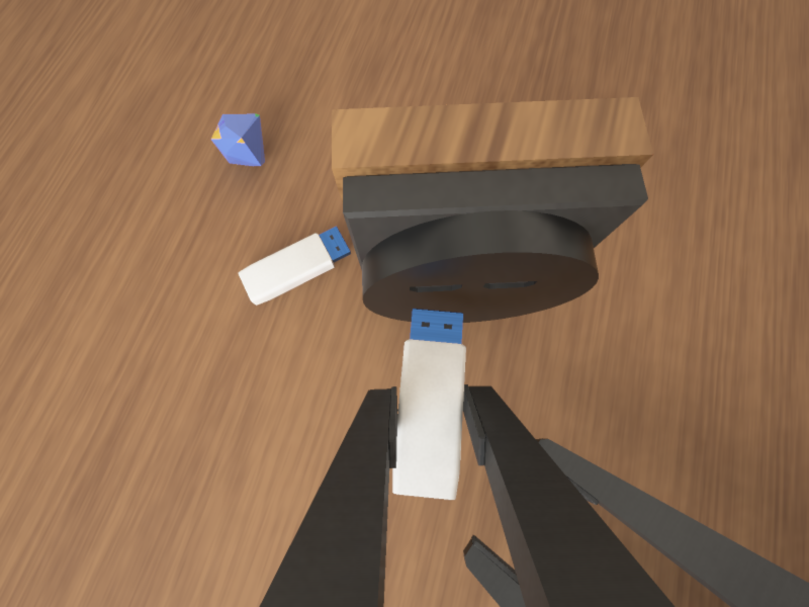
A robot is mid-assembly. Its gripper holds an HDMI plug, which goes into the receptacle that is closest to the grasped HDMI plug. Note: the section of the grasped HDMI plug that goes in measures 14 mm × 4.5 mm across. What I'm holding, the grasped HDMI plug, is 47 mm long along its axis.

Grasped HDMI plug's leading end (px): (437, 312)
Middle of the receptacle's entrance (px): (435, 288)
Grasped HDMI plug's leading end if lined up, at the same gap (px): (437, 310)
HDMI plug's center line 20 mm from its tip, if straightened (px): (442, 384)
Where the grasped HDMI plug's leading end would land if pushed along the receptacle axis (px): (435, 290)
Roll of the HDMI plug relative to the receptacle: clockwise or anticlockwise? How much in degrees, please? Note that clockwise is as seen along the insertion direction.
0.0°
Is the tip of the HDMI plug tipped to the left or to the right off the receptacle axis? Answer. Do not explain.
Right
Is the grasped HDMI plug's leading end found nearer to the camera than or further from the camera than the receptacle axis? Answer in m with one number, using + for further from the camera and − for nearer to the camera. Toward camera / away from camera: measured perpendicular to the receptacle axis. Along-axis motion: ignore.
0.002
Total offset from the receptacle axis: 0.002 m
